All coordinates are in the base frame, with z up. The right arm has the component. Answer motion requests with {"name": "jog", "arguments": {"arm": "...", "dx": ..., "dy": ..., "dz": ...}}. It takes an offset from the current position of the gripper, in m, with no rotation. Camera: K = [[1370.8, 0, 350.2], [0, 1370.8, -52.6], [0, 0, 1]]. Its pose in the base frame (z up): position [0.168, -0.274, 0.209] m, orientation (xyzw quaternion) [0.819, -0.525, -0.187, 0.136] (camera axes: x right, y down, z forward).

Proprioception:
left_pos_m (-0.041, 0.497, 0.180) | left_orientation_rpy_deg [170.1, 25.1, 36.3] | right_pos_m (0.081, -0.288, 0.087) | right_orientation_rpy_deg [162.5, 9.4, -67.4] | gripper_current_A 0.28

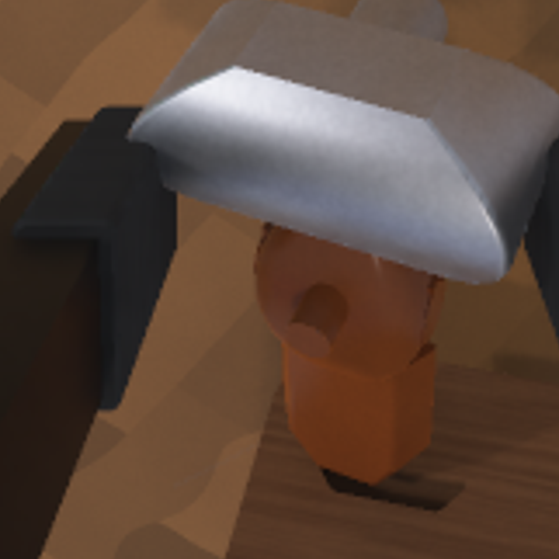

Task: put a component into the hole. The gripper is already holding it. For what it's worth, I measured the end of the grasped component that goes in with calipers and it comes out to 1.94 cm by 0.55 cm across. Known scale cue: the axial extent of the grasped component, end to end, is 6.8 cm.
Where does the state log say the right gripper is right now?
(0.081, -0.288, 0.087)
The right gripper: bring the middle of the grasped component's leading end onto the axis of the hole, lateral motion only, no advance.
{"name": "jog", "arguments": {"arm": "right", "dx": 0.002, "dy": -0.005, "dz": 0.001}}
